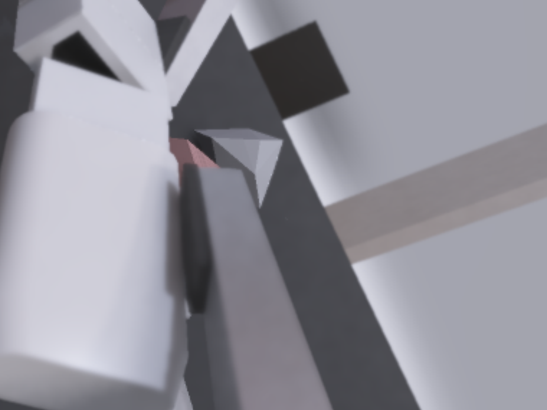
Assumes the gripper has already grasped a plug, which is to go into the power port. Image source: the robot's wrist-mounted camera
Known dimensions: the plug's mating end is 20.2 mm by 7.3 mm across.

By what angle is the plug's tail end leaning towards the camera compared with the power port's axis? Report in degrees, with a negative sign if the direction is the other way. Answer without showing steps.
-3

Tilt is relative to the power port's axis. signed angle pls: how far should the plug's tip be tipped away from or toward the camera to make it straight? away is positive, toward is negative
+3°

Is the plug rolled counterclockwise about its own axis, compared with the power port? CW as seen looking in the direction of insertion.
Yes

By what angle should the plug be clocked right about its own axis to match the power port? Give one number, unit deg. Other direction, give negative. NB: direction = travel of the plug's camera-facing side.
35
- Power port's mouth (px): (96, 87)
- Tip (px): (97, 93)
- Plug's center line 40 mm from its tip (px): (81, 319)
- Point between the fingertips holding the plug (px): (89, 183)
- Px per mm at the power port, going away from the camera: 5.1
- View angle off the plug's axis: 40°
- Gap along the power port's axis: 1.8 mm
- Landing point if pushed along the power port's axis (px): (97, 87)
